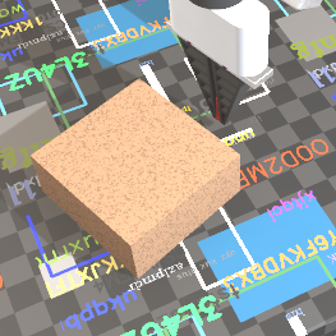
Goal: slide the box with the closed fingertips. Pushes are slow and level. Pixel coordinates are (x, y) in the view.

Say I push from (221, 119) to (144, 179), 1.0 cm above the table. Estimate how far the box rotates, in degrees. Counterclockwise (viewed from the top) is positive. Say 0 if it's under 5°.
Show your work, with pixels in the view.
In the view, it goes mostly left.
The center of mass is at (138, 173). Projected to the push's height, it's at (140, 183).
The push's line passes through the center of mass.
Pushing left, through the center of mass, slides it with almost no turn.
Answer: 0
